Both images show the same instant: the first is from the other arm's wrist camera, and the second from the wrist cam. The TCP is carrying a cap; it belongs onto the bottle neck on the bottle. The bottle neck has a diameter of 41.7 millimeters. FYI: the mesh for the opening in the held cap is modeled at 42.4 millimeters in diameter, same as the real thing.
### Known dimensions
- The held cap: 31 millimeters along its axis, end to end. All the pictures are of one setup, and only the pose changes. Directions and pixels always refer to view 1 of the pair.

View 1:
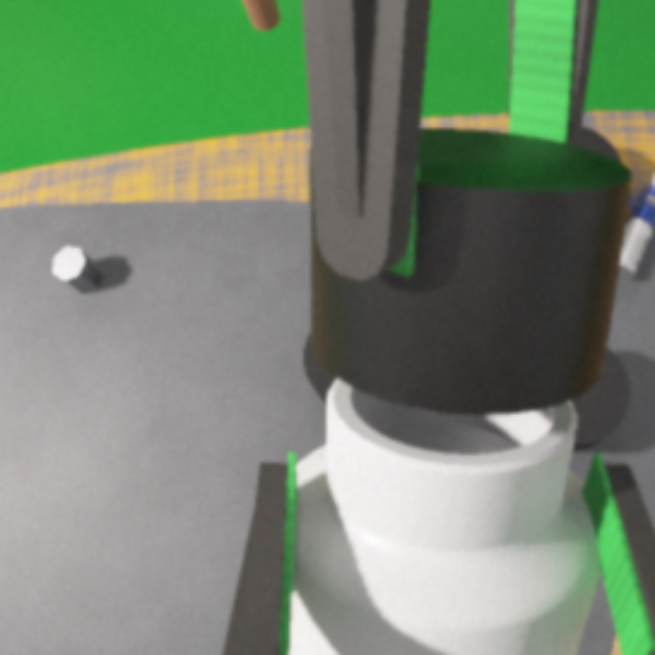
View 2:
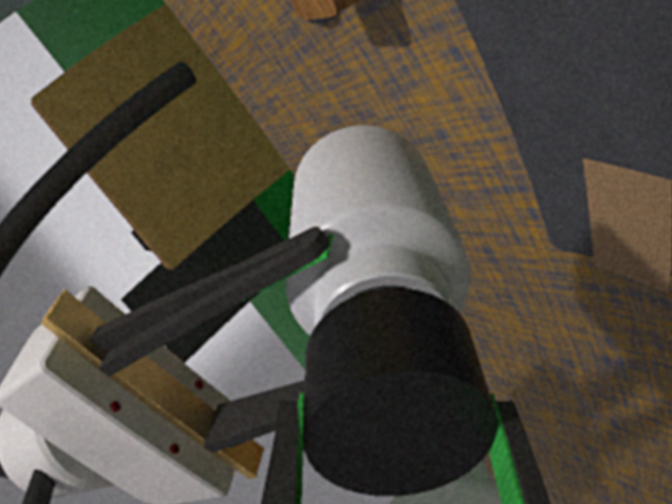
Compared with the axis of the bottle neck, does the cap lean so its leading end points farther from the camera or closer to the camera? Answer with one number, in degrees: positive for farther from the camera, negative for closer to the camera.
0
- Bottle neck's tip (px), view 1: [453, 399]
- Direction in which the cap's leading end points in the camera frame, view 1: [0.00, 0.86, 0.51]

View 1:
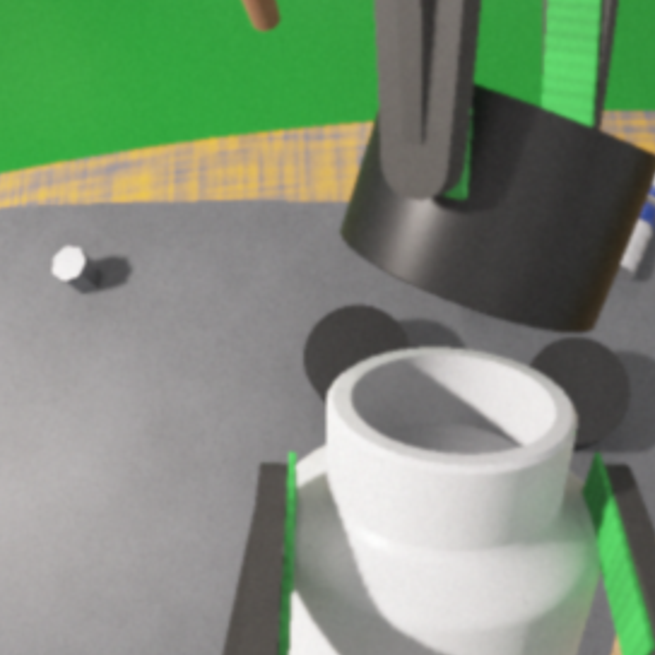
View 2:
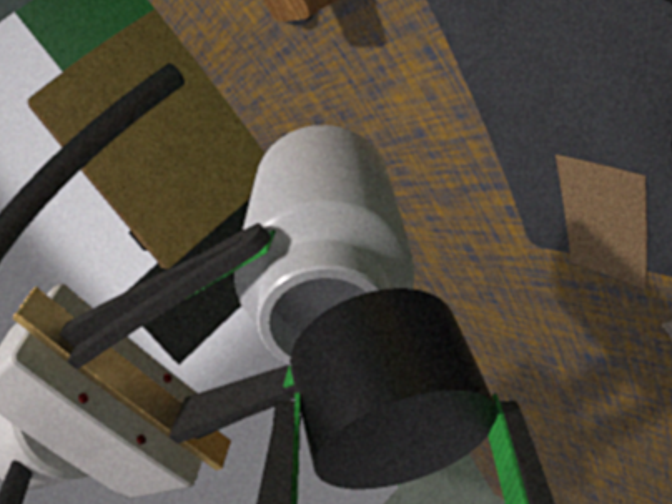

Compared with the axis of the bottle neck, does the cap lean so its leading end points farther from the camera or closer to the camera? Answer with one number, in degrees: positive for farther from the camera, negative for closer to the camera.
-6
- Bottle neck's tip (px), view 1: [453, 399]
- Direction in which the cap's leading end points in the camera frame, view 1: [-0.28, 0.85, 0.44]

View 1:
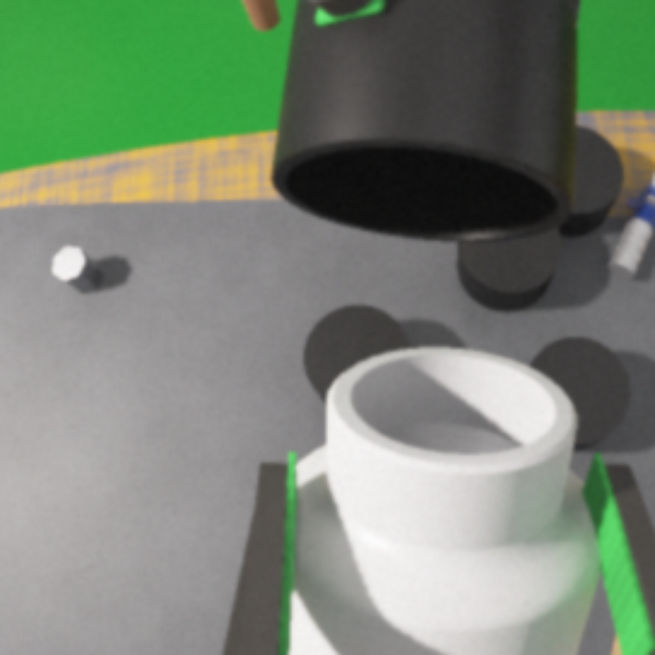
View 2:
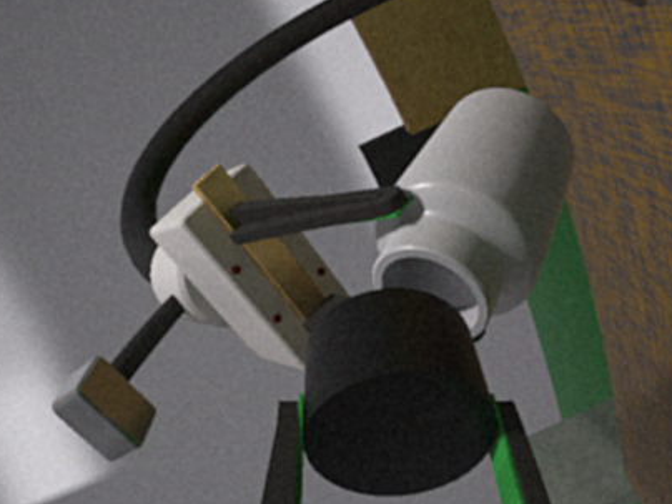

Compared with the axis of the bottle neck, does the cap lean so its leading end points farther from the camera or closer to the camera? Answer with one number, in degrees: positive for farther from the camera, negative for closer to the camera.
-33
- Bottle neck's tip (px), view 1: [453, 399]
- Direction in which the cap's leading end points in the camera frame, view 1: [-0.12, 0.99, -0.03]

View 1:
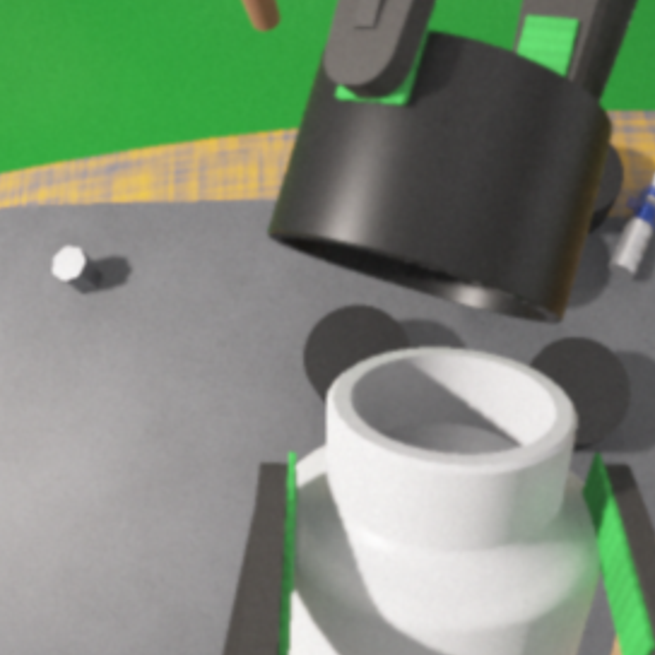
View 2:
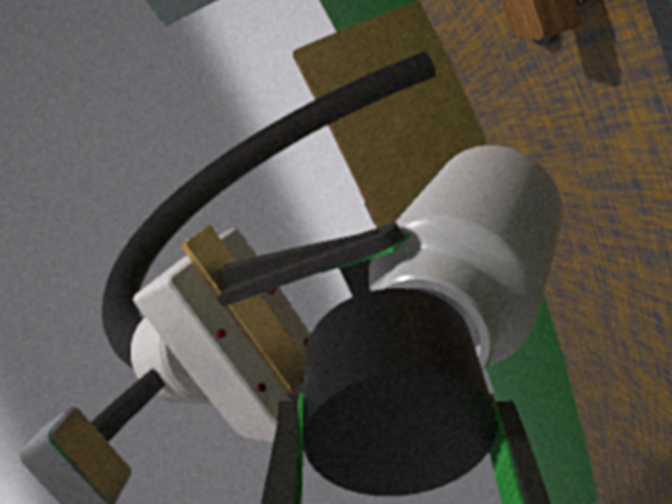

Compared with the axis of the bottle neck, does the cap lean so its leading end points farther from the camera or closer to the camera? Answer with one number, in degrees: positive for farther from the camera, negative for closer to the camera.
-25
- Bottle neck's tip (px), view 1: [453, 399]
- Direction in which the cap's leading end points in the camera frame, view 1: [-0.28, 0.95, 0.12]

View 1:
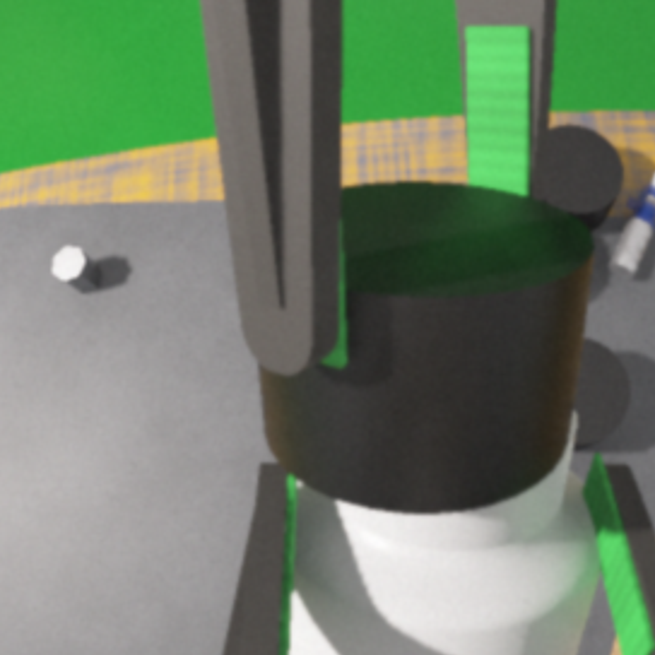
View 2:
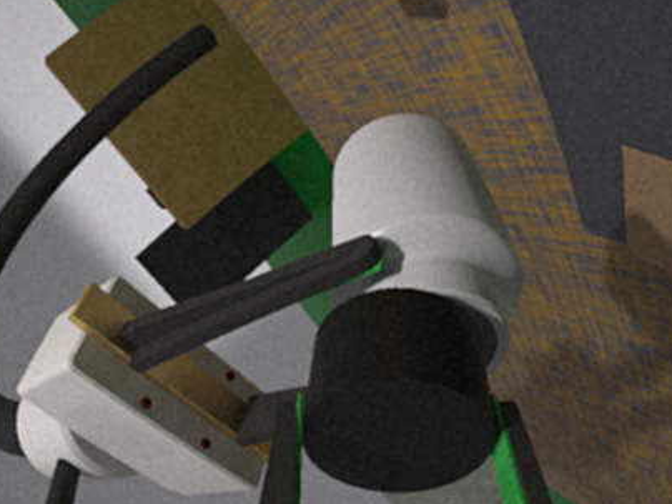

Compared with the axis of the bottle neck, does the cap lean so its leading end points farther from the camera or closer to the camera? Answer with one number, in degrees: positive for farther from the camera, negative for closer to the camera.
3
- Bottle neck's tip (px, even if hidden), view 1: [453, 399]
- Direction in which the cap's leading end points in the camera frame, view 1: [0.05, 0.84, 0.55]
